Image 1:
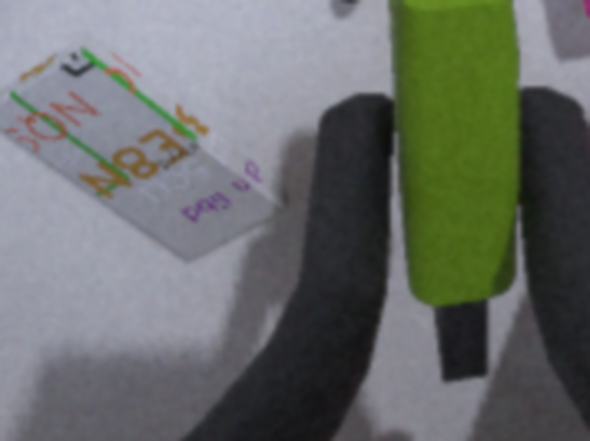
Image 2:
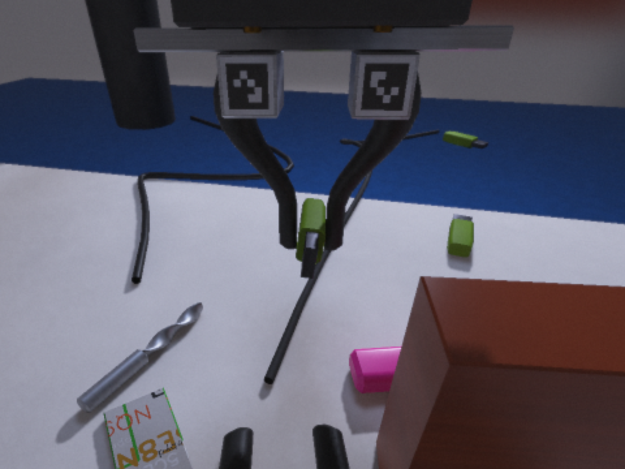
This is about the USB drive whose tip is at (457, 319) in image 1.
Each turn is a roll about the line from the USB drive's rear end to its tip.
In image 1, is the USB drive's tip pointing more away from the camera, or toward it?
away
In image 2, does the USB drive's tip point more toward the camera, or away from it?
toward
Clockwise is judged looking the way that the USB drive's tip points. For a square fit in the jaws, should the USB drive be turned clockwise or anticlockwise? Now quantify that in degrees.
clockwise, 6.6°
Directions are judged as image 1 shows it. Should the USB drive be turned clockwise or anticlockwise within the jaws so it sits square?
clockwise
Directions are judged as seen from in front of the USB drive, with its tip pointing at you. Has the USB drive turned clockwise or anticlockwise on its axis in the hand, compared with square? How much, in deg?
clockwise, 6.6°
